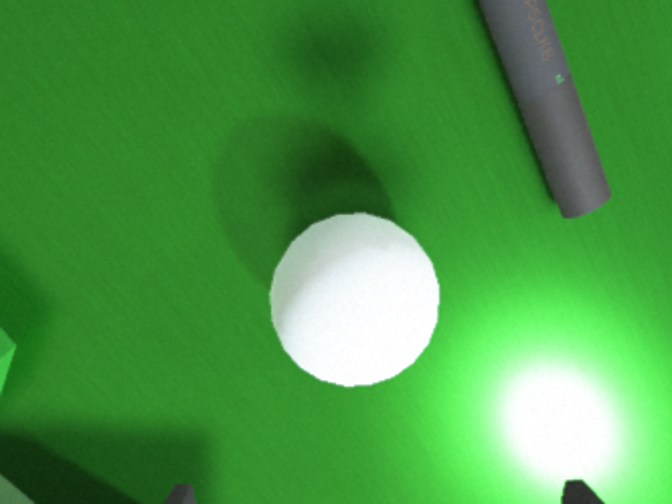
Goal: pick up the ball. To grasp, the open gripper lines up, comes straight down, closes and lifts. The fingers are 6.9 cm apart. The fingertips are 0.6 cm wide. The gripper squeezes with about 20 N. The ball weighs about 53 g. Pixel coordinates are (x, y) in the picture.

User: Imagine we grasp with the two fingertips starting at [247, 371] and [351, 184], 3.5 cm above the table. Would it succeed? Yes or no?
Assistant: No
